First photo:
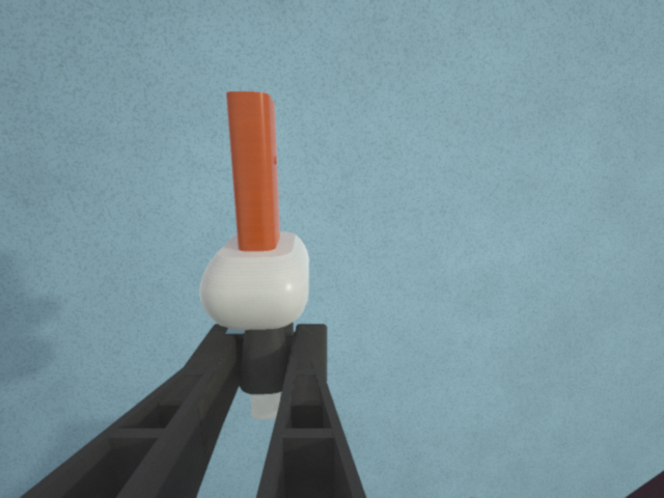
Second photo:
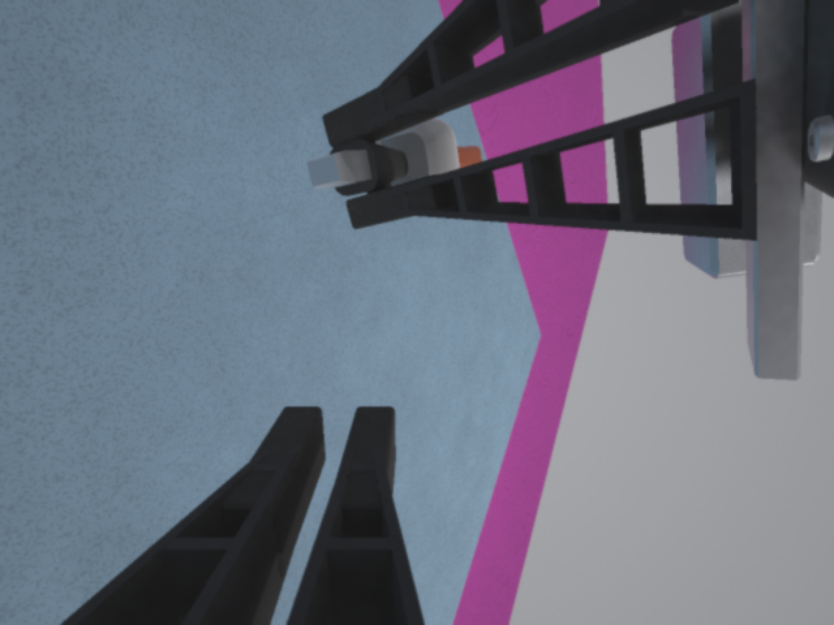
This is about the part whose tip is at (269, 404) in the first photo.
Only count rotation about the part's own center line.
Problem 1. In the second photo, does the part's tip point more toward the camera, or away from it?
Toward
